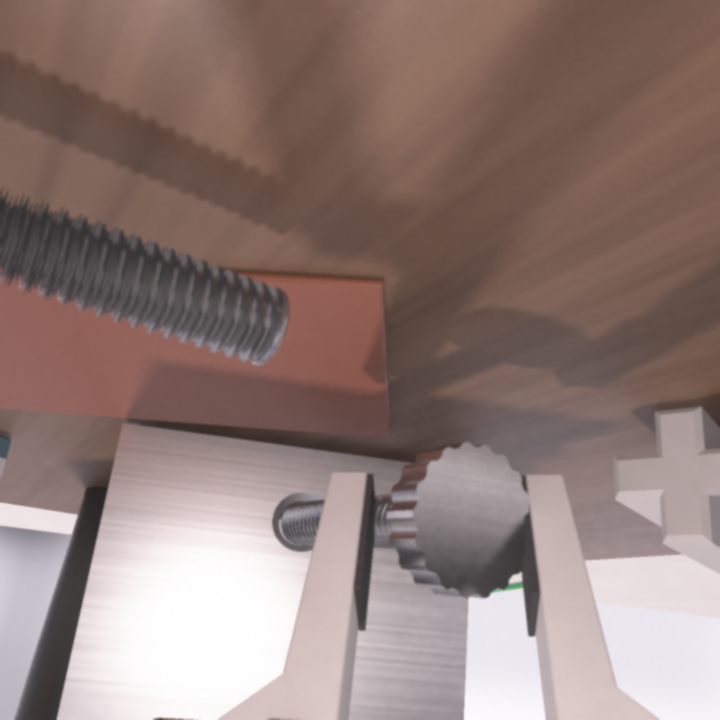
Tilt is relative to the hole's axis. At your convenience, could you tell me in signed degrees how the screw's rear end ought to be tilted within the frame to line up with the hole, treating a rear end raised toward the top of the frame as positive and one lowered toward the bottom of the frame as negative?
+6°
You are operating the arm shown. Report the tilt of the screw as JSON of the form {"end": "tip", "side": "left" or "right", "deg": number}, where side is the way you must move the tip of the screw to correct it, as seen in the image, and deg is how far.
{"end": "tip", "side": "right", "deg": 19}
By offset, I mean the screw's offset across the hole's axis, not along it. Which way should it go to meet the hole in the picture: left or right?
Right
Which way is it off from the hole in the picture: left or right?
Left
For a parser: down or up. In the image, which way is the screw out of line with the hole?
down
